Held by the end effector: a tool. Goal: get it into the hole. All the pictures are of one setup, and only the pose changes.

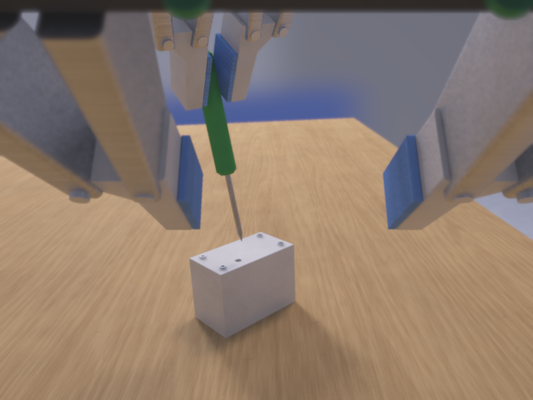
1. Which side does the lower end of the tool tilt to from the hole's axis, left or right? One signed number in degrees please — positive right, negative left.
8
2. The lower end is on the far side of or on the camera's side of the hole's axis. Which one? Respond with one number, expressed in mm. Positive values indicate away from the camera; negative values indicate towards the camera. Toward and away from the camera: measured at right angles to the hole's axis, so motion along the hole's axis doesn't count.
0.1
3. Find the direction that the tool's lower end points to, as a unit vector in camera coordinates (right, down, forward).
[0.19, 0.96, 0.21]

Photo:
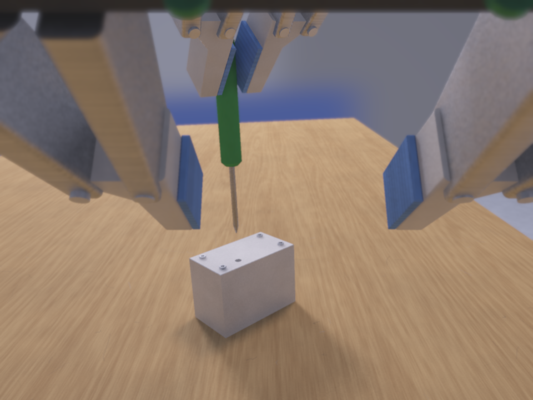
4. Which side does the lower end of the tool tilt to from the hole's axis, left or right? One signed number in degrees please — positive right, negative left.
0
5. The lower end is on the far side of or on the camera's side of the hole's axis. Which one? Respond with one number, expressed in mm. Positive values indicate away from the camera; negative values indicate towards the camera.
0.0
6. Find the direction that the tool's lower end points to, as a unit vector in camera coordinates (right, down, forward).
[0.04, 0.95, 0.30]

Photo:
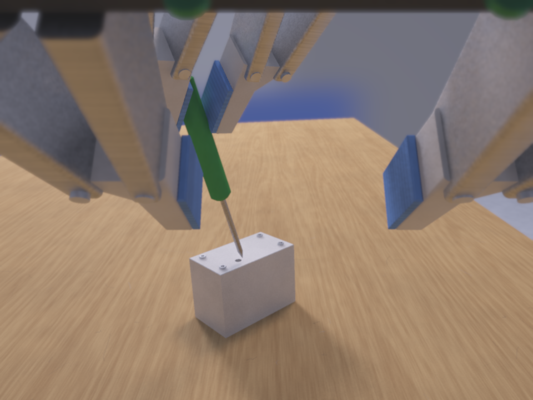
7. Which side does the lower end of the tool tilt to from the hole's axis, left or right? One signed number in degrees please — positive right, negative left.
13
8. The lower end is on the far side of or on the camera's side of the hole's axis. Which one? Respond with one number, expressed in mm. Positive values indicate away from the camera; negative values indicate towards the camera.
-2.5
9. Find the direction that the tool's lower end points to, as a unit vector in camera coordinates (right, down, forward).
[0.25, 0.87, 0.43]

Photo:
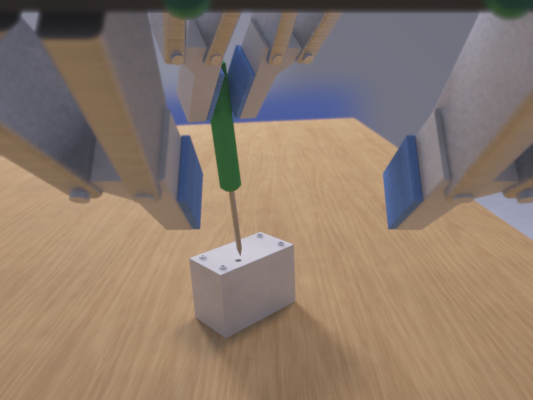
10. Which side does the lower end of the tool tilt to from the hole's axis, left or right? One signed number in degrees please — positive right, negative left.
4
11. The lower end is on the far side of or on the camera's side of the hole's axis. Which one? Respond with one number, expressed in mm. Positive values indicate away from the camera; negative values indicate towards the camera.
-6.9
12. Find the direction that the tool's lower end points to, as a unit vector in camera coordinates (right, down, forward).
[0.10, 0.94, 0.34]

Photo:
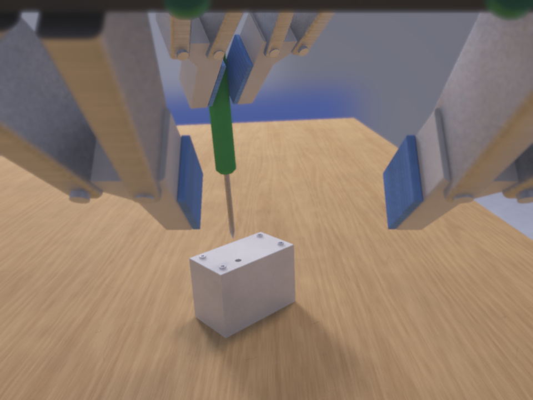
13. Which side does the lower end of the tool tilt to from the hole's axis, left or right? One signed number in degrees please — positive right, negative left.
2
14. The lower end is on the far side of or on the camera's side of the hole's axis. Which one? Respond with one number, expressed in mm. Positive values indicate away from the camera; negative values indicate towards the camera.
4.1
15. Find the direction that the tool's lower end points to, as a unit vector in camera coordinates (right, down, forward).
[0.07, 0.95, 0.32]

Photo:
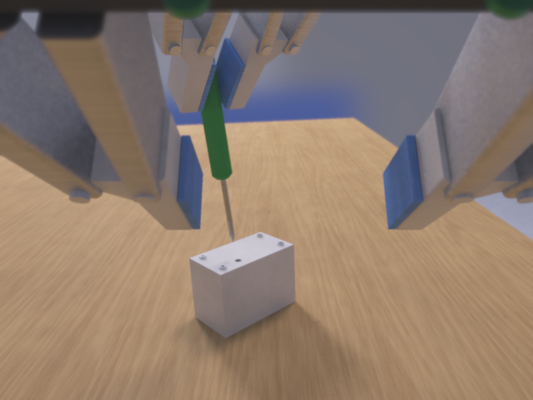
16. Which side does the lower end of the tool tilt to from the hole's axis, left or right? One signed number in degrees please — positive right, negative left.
5
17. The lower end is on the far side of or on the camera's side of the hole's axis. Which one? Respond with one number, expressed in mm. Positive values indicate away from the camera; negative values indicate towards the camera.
4.1
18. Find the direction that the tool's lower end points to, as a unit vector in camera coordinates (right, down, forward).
[0.12, 0.93, 0.34]

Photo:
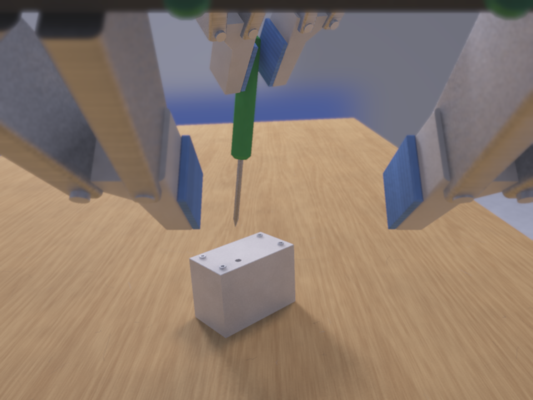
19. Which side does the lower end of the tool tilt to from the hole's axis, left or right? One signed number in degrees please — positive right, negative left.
-8
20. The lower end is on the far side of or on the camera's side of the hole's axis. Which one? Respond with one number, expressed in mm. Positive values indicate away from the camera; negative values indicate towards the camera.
4.8
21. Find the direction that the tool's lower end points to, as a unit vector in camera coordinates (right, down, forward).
[-0.09, 0.97, 0.22]

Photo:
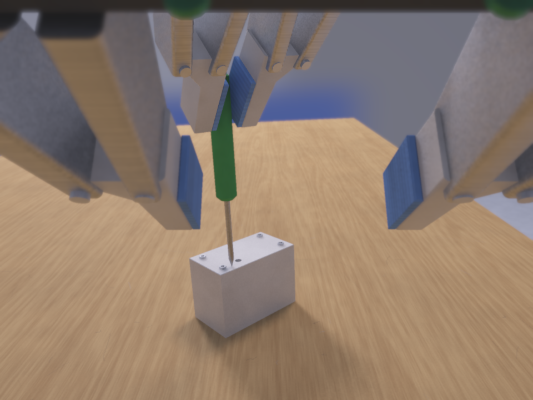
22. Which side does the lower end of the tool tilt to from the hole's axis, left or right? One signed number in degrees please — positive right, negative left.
0
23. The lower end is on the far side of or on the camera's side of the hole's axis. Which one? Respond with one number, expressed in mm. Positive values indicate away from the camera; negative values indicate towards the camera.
-6.7
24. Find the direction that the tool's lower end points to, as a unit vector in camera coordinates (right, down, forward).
[0.04, 0.95, 0.30]
